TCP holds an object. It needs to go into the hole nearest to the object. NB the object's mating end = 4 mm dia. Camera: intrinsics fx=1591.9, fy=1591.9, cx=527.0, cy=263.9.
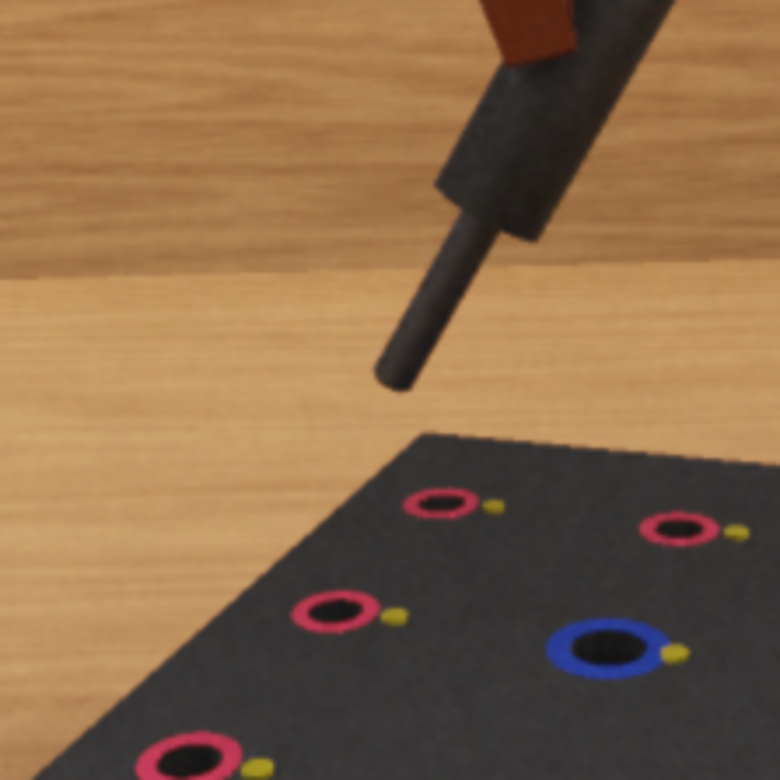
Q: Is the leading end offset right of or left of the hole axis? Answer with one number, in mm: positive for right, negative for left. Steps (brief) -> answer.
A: Leading end at (389, 384), hole at (441, 503)
Gap along the axis ≈ 11.3 mm
Pushed straight in, it lands at (395, 502)
Its miss has a component of 45.6 px left
Scale that way ≈ 11.04 px/mm
Offset = 45.6 / 11.04 = 4.1 mm
So: -4.1

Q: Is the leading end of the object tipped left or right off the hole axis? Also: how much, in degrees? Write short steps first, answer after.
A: Leading end at (389, 384)
30 mm back along its center line: (554, 91)
If it were straight, that would be at (370, 47)
The difference has a component of 181.0 px right
At about 11.74 px/mm, that's 181.0 / 11.74 = 15.4 mm
Its upper end leans asin(15.4 / 30) = 31° that way, so its leading end points left
So: 31 degrees left
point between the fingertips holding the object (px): (552, 65)
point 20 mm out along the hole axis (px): (431, 290)
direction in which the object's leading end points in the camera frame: [-0.49, 0.85, 0.20]
